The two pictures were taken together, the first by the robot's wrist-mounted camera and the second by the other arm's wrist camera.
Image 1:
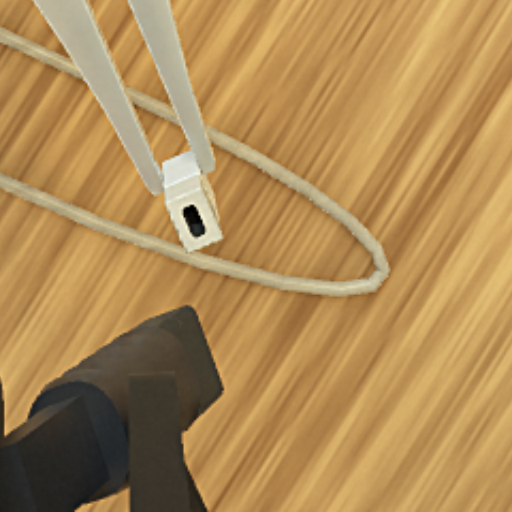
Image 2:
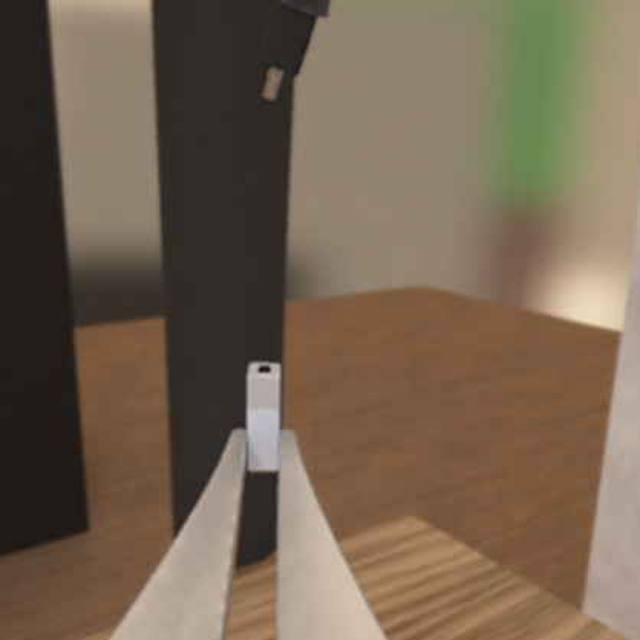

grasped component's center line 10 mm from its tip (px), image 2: [284, 45]
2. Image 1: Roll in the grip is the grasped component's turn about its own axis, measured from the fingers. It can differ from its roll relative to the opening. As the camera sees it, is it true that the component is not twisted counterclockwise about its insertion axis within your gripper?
No
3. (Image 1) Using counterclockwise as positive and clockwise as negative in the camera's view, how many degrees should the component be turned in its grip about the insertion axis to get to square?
-22°
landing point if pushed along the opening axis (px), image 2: [265, 376]
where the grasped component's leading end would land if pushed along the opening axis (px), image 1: [179, 193]
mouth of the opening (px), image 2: [264, 369]
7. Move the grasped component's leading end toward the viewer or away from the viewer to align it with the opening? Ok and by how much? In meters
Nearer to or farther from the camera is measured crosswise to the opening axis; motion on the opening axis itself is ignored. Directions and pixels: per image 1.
0.0054 m away
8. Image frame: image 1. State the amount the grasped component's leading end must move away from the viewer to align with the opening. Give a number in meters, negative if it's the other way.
0.0054
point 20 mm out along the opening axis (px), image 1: [200, 265]
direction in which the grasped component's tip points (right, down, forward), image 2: [-0.35, 0.78, 0.52]
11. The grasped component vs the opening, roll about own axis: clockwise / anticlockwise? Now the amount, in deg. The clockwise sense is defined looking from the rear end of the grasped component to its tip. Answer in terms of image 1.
1° anticlockwise
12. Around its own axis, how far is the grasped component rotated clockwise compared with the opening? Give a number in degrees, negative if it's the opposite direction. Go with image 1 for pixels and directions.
-1
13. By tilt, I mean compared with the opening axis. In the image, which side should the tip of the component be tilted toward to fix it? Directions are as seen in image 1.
Left
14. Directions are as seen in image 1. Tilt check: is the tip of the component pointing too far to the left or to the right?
right
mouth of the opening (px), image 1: [194, 221]
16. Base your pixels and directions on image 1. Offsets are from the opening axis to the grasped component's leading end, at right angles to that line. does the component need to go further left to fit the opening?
no
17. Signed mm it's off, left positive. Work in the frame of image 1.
1.9 mm
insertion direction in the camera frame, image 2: [-0.04, 0.96, 0.29]
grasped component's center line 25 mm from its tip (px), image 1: [126, 402]
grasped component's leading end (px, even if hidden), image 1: [198, 344]
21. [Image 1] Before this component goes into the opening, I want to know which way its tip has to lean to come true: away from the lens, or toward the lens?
Toward the lens
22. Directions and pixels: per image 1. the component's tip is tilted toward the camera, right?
no
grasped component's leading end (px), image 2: [268, 94]
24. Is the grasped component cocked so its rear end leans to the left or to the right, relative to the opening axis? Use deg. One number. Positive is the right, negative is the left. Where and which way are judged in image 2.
17
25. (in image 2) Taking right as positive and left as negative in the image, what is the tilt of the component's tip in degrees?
-17°
